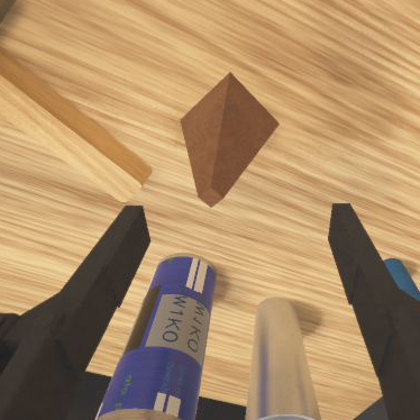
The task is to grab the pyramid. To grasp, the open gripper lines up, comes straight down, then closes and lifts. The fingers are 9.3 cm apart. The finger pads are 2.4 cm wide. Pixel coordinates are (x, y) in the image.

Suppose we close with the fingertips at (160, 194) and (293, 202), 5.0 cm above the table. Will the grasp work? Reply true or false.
false
